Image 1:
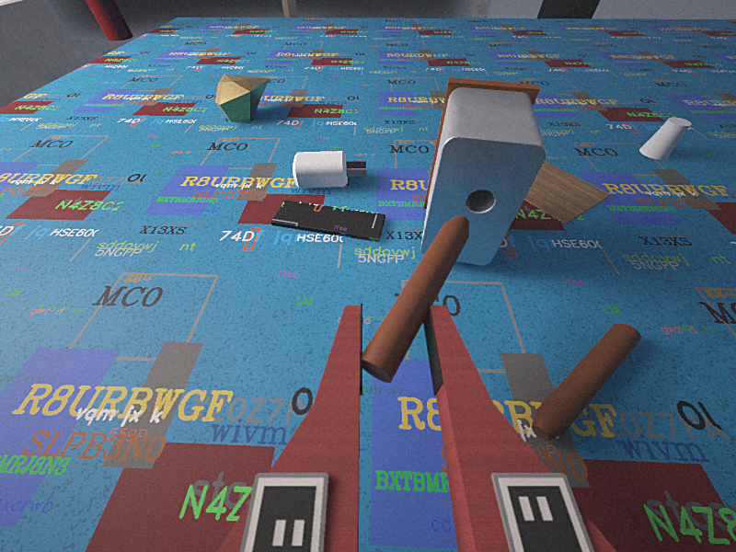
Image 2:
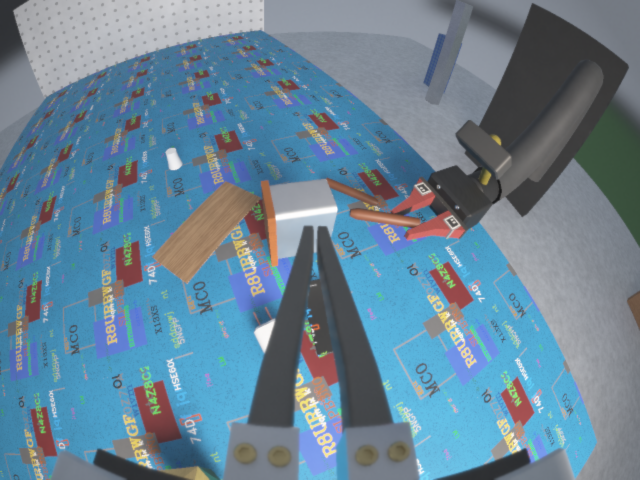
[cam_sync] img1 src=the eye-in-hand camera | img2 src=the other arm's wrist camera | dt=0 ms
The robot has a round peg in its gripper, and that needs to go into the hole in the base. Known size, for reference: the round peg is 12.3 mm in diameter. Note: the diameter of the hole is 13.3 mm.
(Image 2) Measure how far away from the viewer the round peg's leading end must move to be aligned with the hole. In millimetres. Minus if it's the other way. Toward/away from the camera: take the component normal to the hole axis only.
8.8
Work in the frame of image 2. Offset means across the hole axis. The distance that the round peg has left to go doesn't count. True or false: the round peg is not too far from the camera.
True
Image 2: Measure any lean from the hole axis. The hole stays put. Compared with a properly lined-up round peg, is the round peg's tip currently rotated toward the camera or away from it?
The tip is rotated 10° away from the camera.
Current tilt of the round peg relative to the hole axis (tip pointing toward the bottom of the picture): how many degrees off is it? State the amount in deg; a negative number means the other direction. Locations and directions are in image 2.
-16
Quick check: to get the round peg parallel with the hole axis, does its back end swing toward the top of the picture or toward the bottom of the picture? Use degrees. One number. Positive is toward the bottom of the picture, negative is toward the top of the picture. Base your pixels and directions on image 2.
-16
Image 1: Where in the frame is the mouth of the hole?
[480, 201]
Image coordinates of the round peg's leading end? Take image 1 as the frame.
[461, 222]
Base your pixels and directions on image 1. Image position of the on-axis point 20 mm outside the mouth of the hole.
[481, 228]
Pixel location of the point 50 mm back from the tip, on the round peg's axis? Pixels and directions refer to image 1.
[413, 304]
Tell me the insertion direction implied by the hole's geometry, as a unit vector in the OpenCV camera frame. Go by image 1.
[0.23, -0.77, 0.60]
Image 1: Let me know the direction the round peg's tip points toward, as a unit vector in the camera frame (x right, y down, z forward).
[0.52, -0.70, 0.49]
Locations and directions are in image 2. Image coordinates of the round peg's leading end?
[350, 212]
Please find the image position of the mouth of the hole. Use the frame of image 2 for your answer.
[326, 210]
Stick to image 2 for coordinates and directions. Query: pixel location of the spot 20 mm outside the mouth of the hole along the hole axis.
[344, 207]
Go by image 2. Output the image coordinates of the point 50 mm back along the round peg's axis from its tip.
[394, 219]
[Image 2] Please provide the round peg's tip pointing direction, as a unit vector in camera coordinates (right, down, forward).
[-0.99, -0.13, -0.04]
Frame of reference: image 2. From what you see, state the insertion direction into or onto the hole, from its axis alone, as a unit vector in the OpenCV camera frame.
[-0.97, 0.16, -0.18]
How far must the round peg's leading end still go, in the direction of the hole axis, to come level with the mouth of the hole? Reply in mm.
22.2 mm
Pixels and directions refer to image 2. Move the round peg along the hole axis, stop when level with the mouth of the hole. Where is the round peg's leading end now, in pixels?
[329, 215]
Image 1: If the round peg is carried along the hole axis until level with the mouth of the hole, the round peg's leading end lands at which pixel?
[462, 193]
